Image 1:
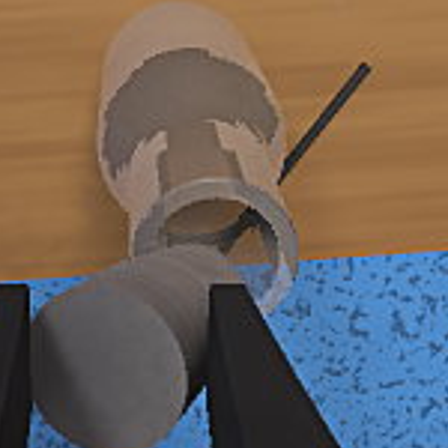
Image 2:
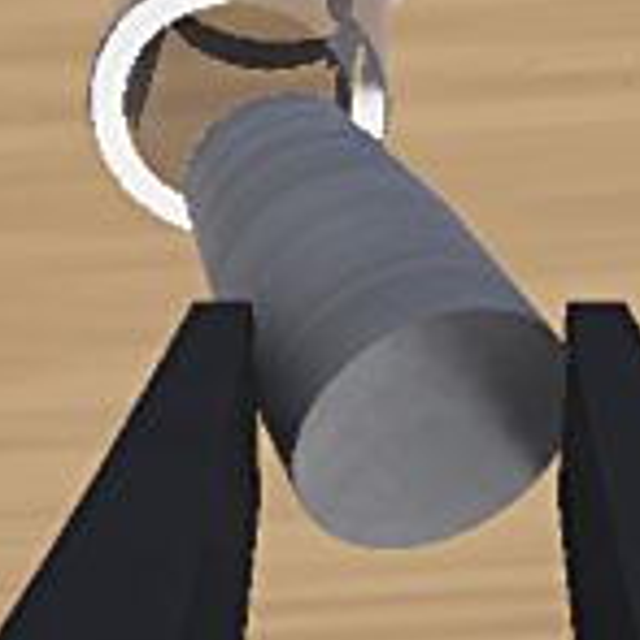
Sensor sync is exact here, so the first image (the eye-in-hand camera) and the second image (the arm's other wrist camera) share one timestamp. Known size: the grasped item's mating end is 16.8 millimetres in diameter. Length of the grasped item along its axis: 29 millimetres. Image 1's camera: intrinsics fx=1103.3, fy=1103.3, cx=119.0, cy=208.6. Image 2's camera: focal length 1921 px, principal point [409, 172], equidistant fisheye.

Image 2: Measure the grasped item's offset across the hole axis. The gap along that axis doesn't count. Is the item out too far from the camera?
No
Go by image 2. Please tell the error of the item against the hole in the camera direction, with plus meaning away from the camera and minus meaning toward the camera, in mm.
-0.8 mm
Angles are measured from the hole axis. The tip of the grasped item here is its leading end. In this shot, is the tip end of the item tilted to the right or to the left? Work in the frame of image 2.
It's tilted to the left.
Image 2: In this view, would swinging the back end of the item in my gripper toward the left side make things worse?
No
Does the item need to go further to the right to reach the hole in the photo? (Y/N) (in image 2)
N
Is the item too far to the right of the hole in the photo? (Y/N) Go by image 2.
Y
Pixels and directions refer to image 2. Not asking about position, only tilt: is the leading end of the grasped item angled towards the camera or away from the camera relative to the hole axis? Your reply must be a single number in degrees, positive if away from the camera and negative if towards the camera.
-3.2
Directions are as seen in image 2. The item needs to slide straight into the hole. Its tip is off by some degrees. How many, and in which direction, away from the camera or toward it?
3.2 degrees, toward the camera.
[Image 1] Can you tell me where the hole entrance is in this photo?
[215, 259]
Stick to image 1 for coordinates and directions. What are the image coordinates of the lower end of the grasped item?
[194, 295]
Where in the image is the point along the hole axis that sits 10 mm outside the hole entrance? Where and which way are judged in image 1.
[221, 289]
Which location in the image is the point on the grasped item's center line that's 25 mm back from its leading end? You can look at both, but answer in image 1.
[116, 359]
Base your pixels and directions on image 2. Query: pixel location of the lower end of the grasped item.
[274, 175]
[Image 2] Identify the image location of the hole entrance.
[237, 109]
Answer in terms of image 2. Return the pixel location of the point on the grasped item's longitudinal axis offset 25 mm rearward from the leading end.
[413, 394]
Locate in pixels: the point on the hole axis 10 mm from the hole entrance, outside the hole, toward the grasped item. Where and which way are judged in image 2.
[226, 169]
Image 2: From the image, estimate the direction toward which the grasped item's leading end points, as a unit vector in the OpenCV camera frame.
[-0.38, -0.52, 0.77]
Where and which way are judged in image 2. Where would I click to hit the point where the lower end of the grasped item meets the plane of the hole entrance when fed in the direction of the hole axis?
[283, 106]
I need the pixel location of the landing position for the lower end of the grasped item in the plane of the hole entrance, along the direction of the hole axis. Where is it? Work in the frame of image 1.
[189, 260]
